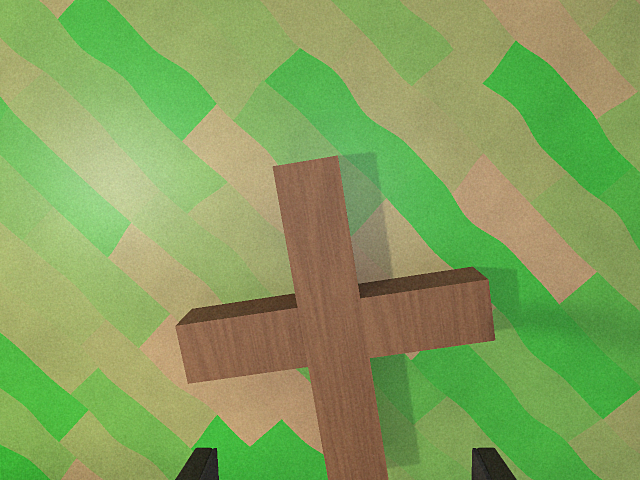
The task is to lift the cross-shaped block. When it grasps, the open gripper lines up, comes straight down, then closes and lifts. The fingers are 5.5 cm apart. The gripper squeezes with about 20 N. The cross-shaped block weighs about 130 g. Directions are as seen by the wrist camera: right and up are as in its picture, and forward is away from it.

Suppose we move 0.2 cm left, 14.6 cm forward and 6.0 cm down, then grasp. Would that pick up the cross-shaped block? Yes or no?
No
